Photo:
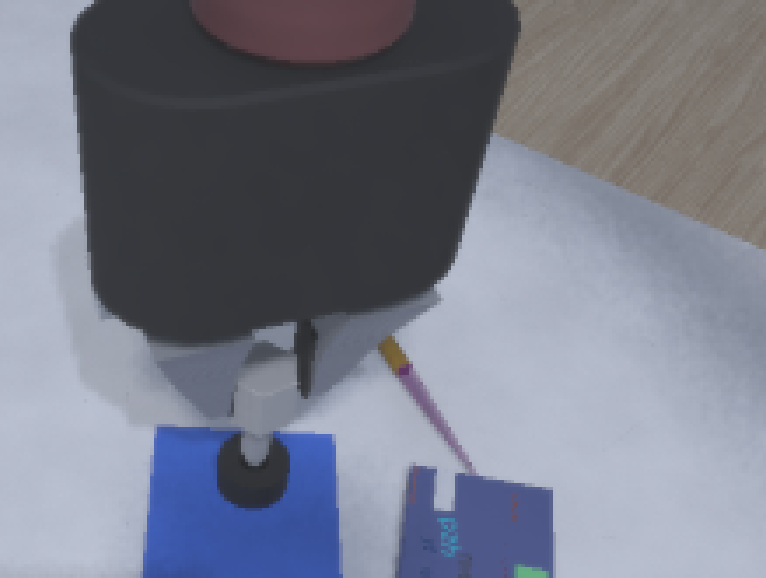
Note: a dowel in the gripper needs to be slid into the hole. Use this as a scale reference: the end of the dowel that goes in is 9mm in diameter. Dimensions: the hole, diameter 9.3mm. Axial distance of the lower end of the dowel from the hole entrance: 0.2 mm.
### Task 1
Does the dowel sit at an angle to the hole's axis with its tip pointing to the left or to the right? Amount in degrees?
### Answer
1 deg right
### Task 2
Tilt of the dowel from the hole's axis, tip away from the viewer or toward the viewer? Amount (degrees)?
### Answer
0 deg
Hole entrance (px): (254, 459)
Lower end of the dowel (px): (254, 458)
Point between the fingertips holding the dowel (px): (262, 394)
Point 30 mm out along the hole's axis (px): (261, 395)
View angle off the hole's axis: 39 deg
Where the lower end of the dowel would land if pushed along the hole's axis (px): (254, 459)
